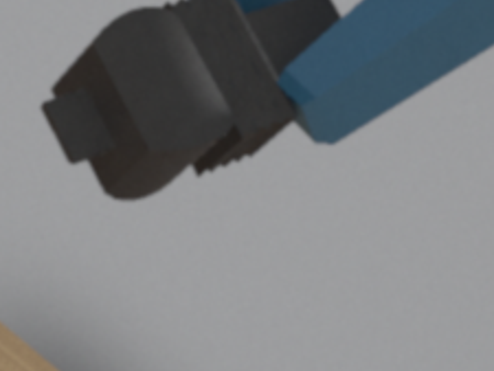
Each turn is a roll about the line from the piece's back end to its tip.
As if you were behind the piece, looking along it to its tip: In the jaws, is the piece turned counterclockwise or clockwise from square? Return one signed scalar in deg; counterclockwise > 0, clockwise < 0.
24.0
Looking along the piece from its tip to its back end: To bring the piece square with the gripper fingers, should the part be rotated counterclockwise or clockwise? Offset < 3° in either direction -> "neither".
Counterclockwise
